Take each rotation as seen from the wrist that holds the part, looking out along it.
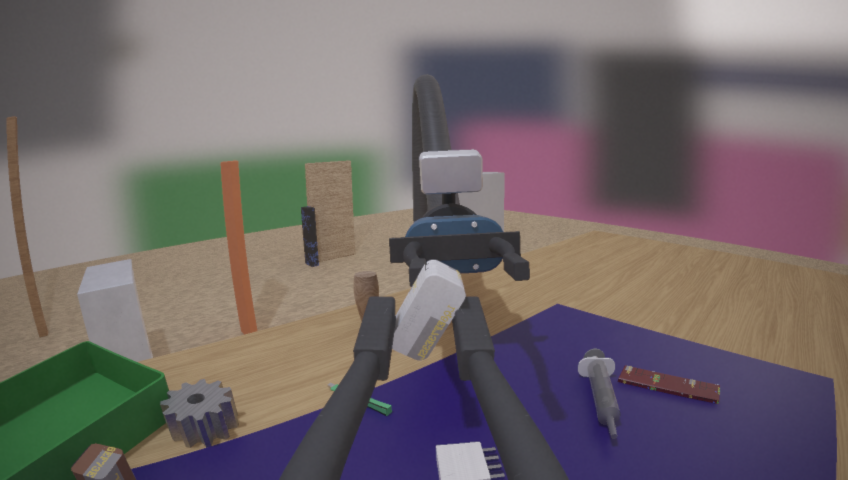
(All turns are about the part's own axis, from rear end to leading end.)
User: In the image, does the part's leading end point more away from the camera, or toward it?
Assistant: away

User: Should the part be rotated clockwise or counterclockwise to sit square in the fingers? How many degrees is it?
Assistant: 28° counterclockwise
